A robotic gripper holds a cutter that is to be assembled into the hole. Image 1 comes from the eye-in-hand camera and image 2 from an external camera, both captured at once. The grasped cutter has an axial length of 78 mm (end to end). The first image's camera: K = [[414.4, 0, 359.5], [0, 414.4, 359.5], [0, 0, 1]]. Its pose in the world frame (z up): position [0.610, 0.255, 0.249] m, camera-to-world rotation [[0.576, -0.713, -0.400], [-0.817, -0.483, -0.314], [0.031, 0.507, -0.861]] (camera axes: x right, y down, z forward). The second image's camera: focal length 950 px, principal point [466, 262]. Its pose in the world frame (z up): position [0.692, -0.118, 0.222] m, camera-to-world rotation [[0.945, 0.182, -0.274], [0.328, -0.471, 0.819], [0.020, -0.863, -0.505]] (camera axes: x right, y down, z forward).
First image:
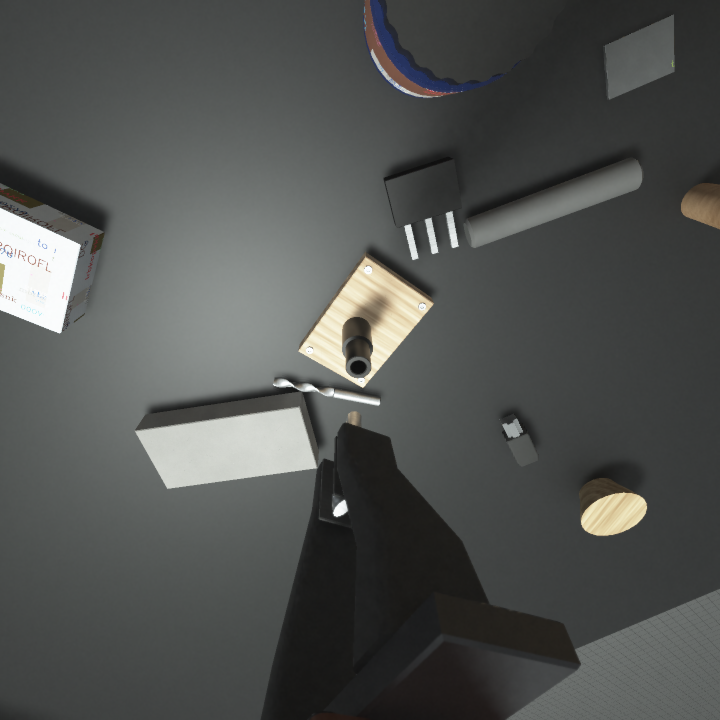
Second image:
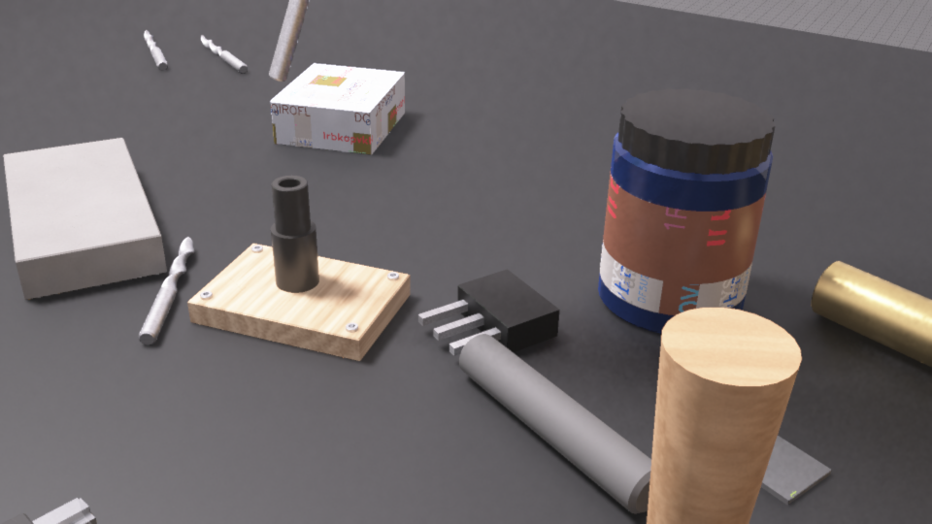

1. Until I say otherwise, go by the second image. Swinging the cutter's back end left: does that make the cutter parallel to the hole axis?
Yes

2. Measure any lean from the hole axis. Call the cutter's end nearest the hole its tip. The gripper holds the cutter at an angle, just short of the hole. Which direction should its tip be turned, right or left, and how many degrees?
Right, 20 degrees

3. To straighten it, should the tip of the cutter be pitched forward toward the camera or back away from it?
The tip should be pitched back away from the camera.

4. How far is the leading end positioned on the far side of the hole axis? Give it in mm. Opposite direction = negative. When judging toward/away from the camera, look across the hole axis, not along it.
2.9

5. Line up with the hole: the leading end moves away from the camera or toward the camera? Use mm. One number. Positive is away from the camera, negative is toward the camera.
-2.9
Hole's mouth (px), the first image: [358, 367]
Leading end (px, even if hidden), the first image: [354, 418]
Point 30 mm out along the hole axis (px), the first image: [360, 400]
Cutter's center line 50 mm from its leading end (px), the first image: [348, 464]
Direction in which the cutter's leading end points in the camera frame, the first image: [0.03, -0.18, 0.98]
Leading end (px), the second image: [277, 78]
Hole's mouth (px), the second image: [289, 182]
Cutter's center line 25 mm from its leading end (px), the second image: [295, 14]
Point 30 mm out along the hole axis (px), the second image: [283, 111]
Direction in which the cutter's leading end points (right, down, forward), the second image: [-0.34, 0.88, 0.34]
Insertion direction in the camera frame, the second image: [-0.02, 0.86, 0.50]
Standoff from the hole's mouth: 42.1 mm
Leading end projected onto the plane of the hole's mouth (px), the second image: [285, 179]
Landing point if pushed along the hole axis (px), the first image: [353, 369]
